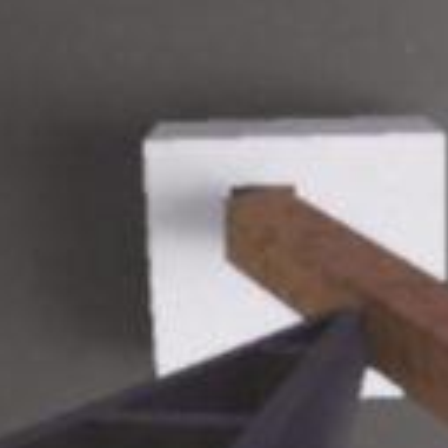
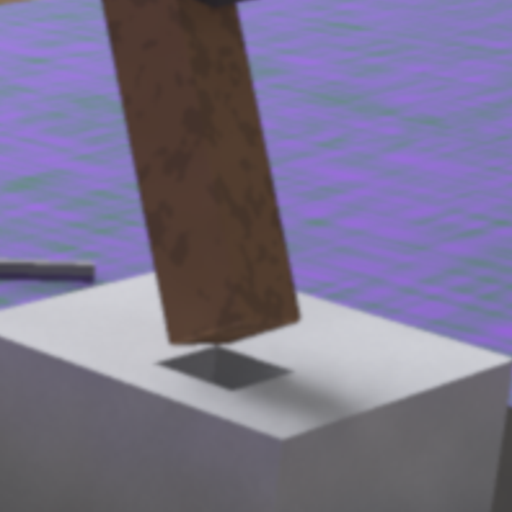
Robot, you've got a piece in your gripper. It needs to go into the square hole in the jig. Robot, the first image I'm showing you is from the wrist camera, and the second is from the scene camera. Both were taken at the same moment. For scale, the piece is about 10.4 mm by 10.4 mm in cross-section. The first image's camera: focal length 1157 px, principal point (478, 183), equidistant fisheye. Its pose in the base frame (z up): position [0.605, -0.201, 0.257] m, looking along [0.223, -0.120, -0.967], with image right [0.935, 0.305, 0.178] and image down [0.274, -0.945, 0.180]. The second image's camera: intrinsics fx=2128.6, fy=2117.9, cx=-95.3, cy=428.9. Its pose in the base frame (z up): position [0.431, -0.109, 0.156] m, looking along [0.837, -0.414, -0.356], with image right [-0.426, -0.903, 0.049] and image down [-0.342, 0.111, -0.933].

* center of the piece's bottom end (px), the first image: (252, 223)
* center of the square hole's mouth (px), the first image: (261, 219)
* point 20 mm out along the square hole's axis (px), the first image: (261, 249)
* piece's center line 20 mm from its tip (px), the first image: (322, 269)
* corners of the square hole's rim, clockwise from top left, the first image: (224, 185), (296, 183), (298, 252), (227, 254)
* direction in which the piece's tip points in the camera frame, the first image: [-0.63, -0.30, 0.72]
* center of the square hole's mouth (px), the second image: (224, 367)
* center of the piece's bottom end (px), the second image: (235, 334)
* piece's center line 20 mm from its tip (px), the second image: (200, 159)
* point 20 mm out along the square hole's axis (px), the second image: (243, 191)
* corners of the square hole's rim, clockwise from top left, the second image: (152, 363), (217, 344), (295, 371), (232, 391)
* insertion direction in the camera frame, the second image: [-0.05, 0.93, 0.36]
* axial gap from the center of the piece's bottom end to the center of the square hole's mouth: 4.3 mm
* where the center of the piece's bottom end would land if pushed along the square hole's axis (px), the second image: (231, 371)
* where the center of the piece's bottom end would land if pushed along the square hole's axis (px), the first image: (253, 217)
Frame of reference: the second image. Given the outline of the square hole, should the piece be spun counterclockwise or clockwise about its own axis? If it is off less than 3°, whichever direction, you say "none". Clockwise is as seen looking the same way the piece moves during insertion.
none
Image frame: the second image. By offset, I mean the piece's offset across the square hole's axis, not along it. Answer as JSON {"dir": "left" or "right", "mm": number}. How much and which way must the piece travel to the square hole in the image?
{"dir": "left", "mm": 0.8}
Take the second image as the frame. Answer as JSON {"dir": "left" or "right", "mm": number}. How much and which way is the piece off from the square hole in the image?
{"dir": "right", "mm": 0.8}
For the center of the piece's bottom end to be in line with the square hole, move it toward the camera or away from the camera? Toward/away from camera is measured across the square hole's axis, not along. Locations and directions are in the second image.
away
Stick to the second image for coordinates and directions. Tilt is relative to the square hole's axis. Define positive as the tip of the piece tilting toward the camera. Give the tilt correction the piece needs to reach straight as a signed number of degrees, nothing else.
-26
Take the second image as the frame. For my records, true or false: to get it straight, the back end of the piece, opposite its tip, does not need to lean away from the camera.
True
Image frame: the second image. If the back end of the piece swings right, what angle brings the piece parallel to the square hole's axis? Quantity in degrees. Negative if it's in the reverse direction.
17
